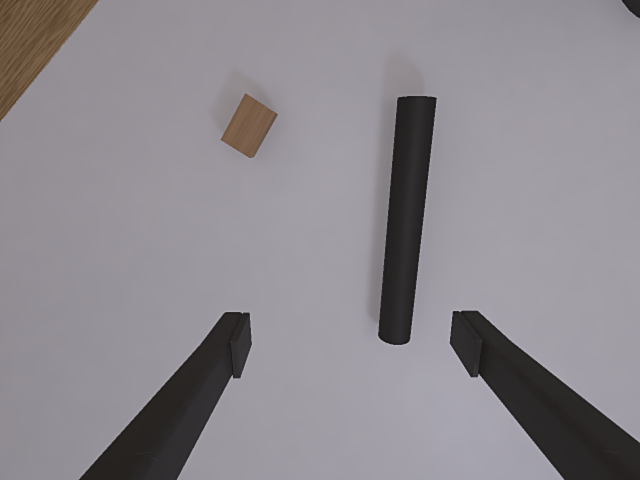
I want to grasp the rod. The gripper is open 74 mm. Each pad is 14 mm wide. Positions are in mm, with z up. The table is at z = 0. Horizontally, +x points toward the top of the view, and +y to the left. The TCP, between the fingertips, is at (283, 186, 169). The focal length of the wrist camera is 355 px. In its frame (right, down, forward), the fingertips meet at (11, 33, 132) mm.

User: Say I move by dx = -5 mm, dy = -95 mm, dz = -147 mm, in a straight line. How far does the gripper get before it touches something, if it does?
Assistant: About 169 mm

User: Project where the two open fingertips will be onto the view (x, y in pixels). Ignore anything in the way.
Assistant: (410, 237) and (506, 236)

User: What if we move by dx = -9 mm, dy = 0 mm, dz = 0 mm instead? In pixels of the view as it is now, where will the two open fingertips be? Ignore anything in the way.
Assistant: (252, 349) and (448, 348)

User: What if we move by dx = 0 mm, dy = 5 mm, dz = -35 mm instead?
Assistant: (254, 289) and (413, 288)

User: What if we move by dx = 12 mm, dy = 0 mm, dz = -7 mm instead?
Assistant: (253, 291) and (447, 290)
